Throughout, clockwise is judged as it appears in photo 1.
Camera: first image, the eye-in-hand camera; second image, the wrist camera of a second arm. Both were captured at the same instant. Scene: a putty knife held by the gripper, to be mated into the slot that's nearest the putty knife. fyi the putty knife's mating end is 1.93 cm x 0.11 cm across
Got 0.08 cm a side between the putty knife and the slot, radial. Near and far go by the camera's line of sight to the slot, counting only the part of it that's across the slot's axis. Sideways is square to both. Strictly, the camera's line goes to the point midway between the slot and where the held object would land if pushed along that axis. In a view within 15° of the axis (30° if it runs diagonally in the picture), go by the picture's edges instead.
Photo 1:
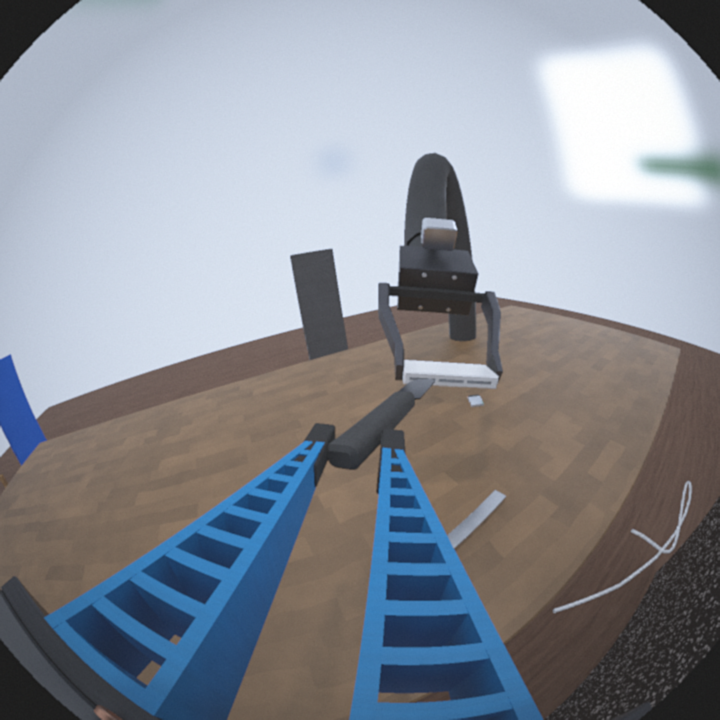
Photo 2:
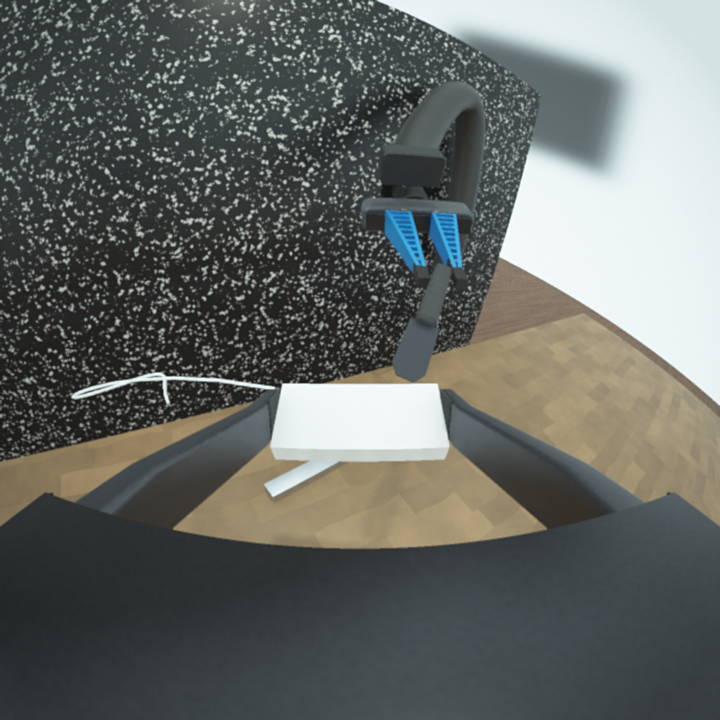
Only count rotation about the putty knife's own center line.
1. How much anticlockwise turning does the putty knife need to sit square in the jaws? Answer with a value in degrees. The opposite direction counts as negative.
-12

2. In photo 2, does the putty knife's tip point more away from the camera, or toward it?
toward

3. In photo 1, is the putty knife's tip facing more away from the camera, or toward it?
away
